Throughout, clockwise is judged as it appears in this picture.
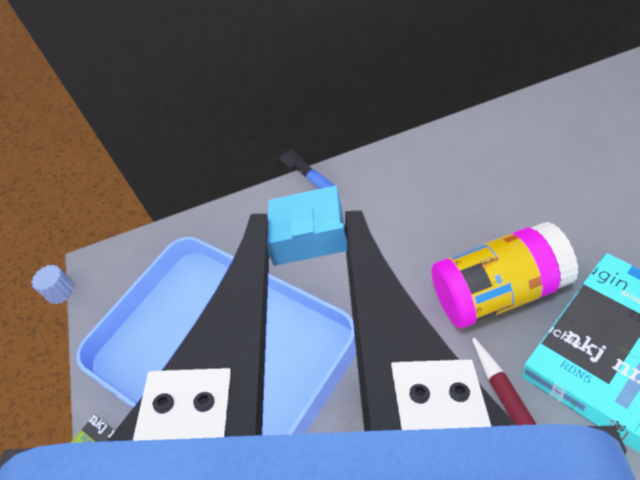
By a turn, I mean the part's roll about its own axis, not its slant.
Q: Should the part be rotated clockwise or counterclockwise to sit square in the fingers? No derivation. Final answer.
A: clockwise
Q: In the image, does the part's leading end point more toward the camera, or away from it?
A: away
